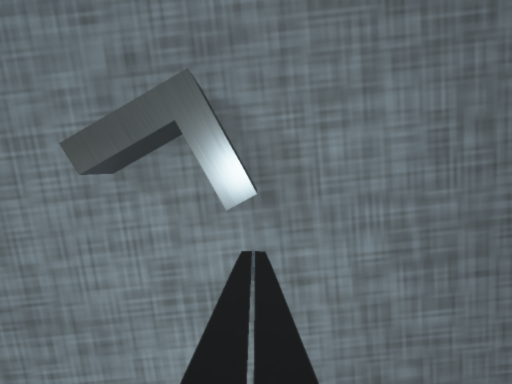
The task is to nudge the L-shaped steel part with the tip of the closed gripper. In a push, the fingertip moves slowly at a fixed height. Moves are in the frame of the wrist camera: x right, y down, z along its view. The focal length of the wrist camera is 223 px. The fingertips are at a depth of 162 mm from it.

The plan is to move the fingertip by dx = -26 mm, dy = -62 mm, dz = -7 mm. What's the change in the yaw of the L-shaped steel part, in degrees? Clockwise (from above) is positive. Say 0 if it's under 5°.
-11

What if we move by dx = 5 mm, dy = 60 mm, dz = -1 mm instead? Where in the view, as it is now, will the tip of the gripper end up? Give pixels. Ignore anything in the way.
(260, 340)
